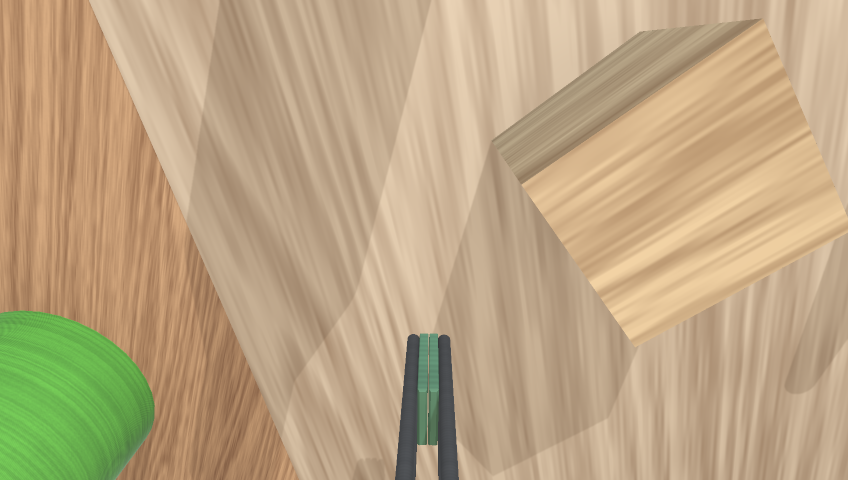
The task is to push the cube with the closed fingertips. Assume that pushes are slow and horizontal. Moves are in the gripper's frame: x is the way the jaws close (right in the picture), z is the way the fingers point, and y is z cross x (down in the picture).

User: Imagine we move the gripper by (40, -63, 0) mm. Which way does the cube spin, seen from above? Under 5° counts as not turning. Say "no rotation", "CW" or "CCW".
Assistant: CW

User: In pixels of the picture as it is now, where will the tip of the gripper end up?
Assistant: (619, 119)

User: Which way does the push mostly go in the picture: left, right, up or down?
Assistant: up
